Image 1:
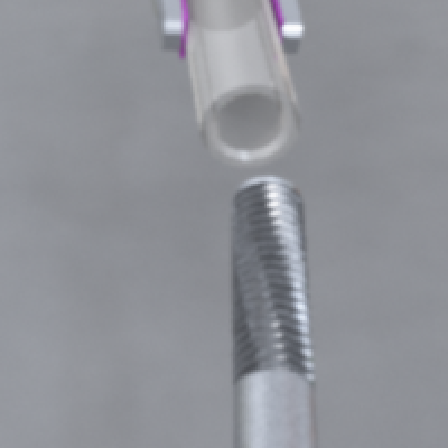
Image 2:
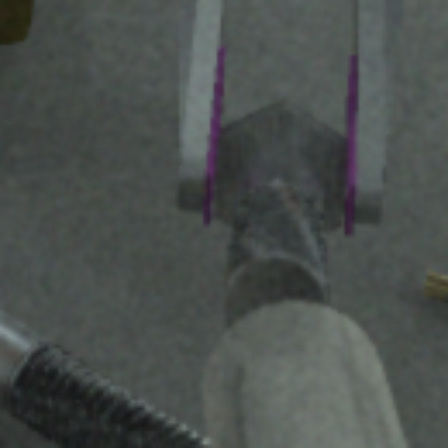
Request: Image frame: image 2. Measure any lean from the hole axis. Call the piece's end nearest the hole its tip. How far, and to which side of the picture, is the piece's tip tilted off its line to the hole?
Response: 4° to the left

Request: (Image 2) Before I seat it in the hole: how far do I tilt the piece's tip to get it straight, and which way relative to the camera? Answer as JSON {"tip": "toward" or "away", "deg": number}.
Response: {"tip": "away", "deg": 8}

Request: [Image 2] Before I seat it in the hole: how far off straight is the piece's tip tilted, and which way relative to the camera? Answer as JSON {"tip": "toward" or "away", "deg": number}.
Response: {"tip": "toward", "deg": 8}

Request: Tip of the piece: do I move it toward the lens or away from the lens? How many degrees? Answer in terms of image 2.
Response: Away from the lens, 8°
